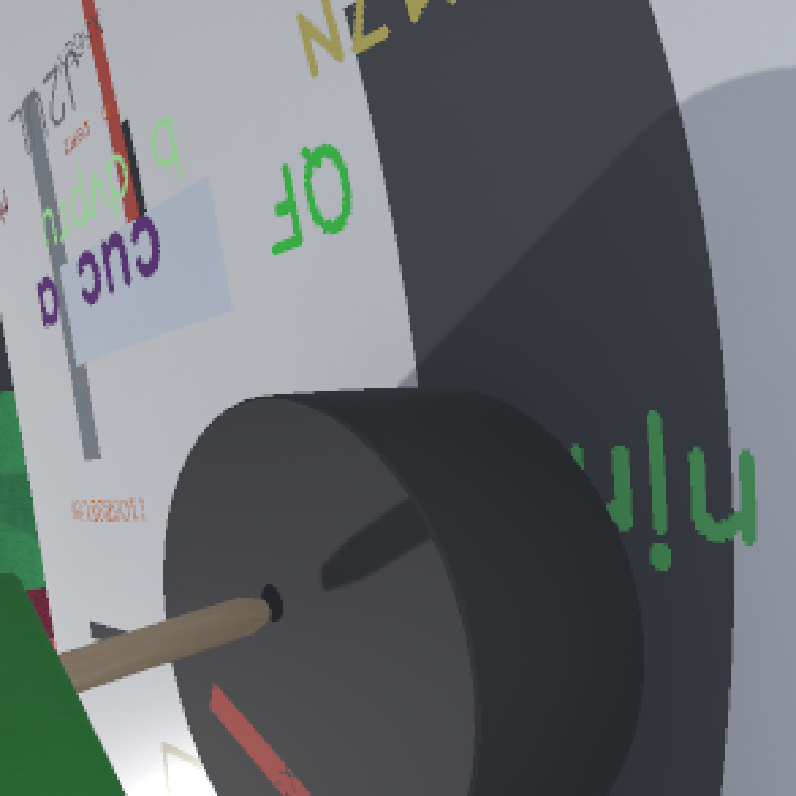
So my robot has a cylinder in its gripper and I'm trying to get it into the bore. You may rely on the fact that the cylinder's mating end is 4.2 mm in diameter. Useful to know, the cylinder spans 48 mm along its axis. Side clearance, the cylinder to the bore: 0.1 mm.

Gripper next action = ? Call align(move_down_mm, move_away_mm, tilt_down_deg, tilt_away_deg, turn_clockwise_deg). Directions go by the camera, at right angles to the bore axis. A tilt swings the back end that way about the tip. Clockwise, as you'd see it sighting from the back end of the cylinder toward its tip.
align(-0.6, 3.7, -4, 7, 0)
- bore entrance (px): [271, 603]
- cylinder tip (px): [262, 610]
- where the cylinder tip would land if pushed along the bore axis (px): [290, 604]
